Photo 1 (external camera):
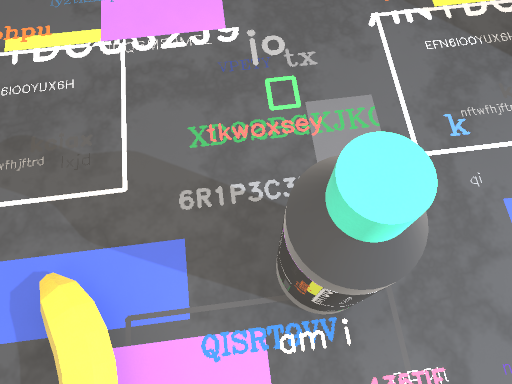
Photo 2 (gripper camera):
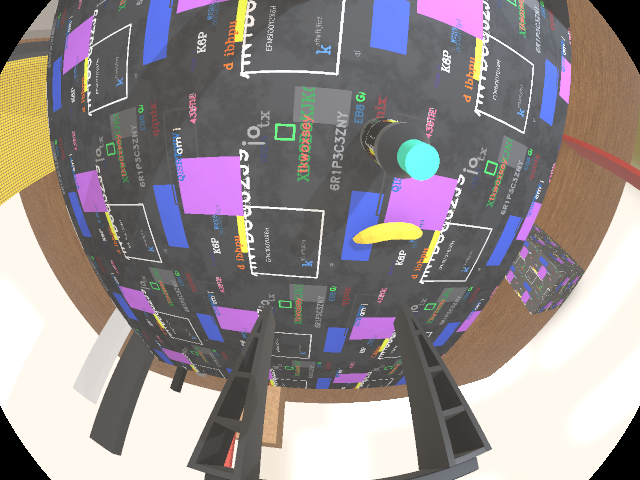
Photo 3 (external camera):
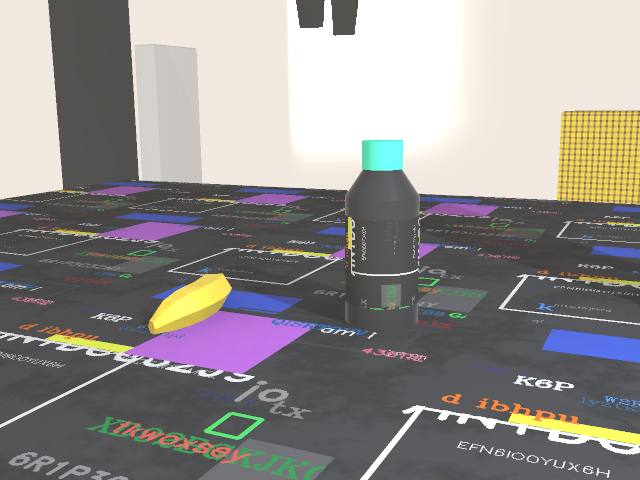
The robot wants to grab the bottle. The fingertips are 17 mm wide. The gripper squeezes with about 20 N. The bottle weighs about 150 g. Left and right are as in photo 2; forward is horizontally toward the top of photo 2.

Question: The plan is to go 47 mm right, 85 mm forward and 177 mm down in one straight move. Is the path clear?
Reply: No
